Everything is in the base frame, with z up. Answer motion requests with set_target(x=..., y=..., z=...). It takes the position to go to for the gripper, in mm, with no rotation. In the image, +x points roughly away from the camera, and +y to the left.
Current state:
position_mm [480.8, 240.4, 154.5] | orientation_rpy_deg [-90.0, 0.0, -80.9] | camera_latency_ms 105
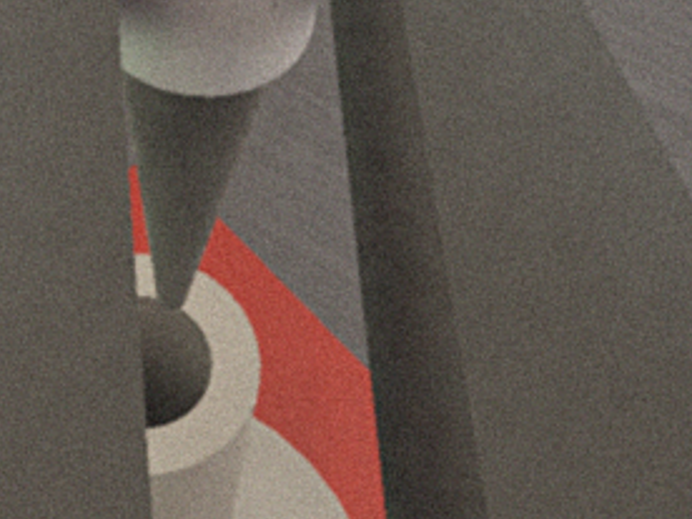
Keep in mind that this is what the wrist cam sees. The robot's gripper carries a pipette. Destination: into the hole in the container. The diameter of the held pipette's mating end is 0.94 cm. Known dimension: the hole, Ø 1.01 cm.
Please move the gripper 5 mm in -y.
set_target(x=480.8, y=235.4, z=154.5)
